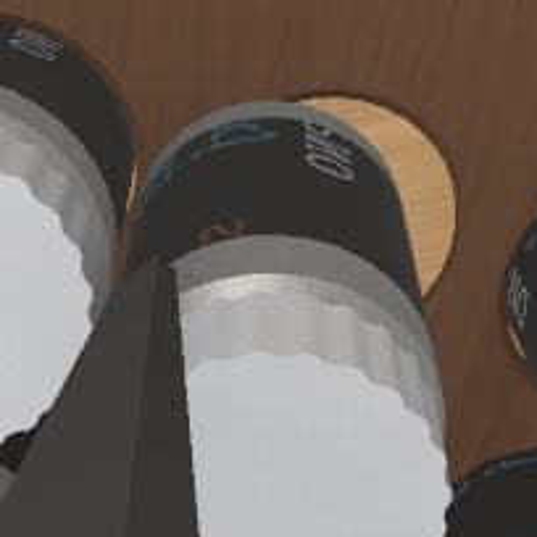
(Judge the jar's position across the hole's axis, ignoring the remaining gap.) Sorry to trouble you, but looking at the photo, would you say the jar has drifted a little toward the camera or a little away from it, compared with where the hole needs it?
toward

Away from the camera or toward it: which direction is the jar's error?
Toward the camera.

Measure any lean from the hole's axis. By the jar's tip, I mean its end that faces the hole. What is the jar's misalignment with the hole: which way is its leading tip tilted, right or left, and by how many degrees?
Right, 3.0 degrees

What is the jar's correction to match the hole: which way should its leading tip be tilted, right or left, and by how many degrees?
Left, 3.0 degrees

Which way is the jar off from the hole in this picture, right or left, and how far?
Left, 8 mm

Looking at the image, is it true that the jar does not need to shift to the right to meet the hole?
No

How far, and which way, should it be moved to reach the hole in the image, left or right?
8 mm right

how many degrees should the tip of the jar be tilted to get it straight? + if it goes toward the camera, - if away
-5.2°
